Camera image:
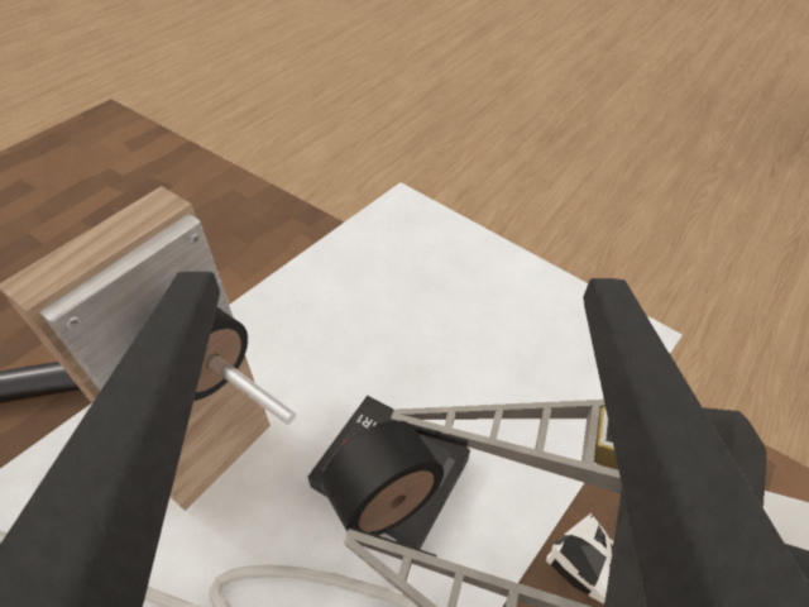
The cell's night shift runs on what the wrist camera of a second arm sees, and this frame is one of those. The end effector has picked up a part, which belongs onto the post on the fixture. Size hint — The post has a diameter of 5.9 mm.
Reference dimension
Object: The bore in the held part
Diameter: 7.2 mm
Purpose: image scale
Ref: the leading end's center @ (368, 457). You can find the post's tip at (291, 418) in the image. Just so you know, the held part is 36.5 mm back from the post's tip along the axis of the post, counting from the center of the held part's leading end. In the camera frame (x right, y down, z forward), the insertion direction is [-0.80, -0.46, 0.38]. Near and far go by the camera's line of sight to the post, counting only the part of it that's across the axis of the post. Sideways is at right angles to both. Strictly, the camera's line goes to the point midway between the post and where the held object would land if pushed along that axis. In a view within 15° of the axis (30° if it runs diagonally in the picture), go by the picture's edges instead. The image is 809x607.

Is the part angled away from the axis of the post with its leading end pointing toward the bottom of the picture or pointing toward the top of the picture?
Up
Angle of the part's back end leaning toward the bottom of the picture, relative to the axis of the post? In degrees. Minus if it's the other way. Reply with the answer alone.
18
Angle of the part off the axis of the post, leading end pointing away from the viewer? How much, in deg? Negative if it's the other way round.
11
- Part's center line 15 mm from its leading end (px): (389, 488)
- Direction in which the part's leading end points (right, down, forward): [-0.54, -0.60, 0.60]
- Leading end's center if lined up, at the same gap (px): (360, 470)
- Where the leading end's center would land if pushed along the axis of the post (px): (298, 406)
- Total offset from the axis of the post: 5.7 mm
